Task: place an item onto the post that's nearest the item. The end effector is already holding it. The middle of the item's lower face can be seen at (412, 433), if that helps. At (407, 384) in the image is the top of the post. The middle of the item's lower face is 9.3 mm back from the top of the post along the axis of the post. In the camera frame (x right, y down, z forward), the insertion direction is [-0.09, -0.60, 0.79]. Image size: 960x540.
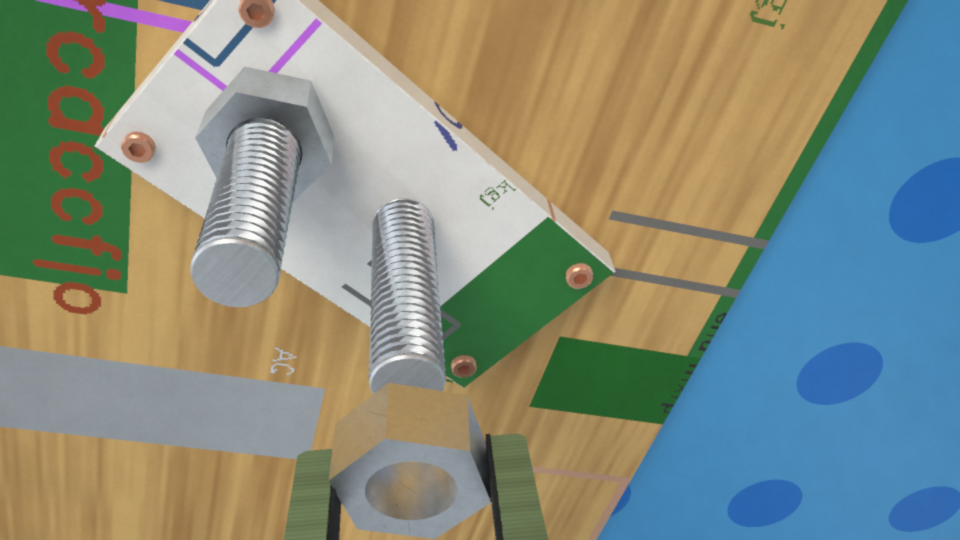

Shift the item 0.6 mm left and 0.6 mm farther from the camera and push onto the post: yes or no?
No. That move goes the wrong way. Swing the item's tail end 2° right, pivoting on its leading end. Shift the item 0.6 mm left and 0.6 mm closer to the camera. Then slide it straight on.
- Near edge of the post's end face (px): (406, 356)
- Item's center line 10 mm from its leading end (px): (411, 490)
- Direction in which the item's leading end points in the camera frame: [-0.05, -0.61, 0.79]
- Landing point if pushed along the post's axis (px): (411, 387)
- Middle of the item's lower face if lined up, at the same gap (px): (408, 431)
